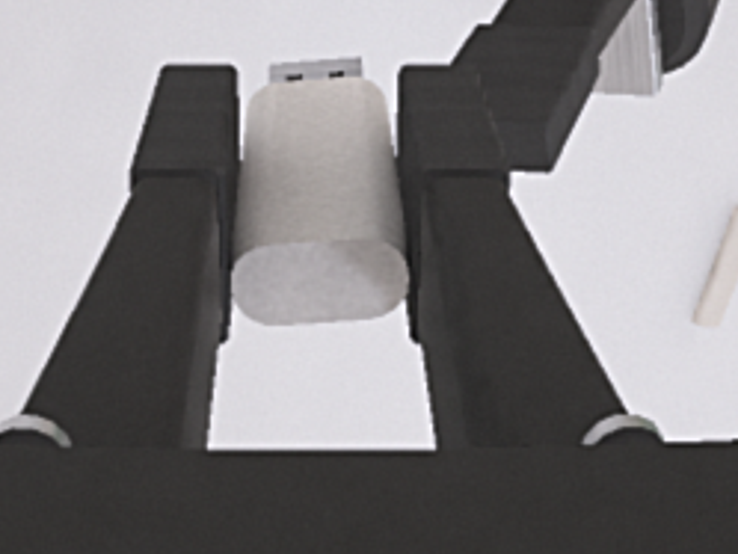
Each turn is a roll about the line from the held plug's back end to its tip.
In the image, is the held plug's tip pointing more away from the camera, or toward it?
Away

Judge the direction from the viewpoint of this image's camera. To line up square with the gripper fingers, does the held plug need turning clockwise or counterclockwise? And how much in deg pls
5 deg clockwise

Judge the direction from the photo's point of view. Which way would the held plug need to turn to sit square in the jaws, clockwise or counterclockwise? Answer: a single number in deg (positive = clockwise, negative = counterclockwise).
5

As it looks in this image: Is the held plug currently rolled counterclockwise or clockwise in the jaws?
Counterclockwise
